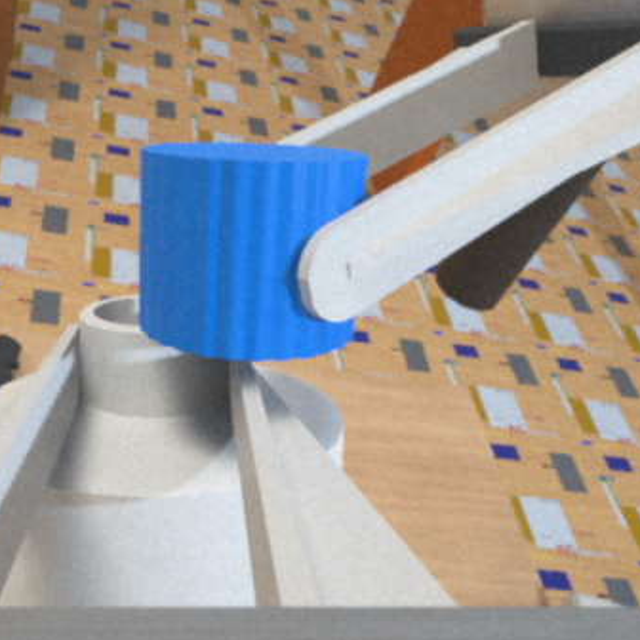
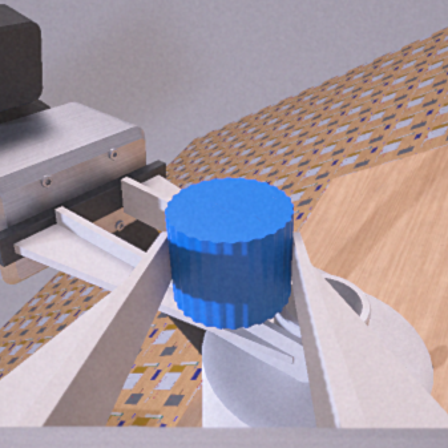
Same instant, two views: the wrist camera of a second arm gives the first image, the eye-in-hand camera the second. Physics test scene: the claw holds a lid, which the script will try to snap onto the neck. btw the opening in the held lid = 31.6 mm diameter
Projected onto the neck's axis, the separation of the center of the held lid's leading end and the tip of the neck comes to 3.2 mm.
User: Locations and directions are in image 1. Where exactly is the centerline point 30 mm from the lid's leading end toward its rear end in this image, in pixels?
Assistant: [253, 151]

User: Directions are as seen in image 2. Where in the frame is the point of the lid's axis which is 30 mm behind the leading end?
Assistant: [229, 207]

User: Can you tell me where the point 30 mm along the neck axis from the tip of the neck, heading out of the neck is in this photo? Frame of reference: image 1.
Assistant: [154, 161]

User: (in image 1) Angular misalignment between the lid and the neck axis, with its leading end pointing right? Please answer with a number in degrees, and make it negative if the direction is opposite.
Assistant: -1

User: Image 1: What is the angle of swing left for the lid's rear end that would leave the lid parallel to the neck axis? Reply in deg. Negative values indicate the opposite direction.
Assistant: 1

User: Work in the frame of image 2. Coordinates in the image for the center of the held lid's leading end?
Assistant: [232, 289]

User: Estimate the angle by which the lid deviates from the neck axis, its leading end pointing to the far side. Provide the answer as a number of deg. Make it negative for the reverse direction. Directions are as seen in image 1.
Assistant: 2

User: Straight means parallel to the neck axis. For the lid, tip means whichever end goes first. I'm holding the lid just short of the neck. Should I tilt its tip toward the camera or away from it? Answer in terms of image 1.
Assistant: Toward the camera.

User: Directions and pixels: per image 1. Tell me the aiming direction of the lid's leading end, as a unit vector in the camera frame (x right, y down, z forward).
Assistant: [-0.03, 0.97, 0.25]

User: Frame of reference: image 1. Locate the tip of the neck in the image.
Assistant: [155, 310]

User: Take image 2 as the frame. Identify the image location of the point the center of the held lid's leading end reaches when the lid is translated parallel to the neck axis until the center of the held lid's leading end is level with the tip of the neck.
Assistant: [232, 297]

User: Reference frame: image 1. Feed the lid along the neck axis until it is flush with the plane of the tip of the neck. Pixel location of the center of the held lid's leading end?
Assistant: [244, 343]

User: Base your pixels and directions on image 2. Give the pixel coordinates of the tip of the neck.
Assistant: [323, 301]

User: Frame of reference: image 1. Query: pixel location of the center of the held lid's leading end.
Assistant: [245, 325]

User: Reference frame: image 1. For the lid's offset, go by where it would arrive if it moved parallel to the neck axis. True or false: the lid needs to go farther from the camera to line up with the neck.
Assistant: True
